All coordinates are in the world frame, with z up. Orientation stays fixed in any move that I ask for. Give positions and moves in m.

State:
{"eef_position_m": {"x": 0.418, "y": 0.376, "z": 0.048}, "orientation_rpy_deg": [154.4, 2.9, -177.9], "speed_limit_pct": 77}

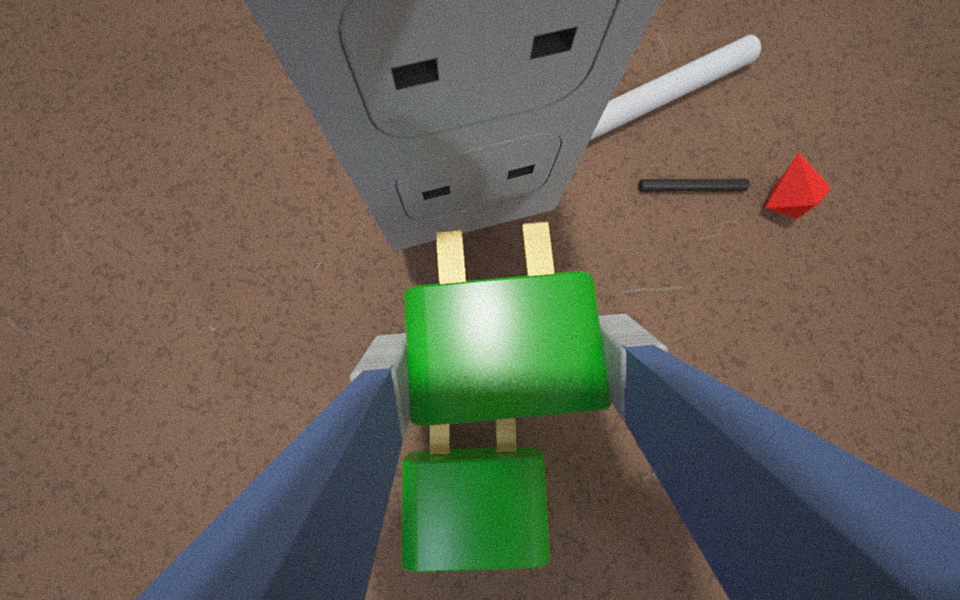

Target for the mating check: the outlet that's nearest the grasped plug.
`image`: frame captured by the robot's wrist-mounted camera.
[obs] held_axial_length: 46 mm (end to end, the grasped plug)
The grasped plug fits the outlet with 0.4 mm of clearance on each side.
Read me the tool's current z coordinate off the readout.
0.048
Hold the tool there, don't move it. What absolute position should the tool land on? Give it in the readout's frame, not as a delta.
{"x": 0.418, "y": 0.376, "z": 0.048}
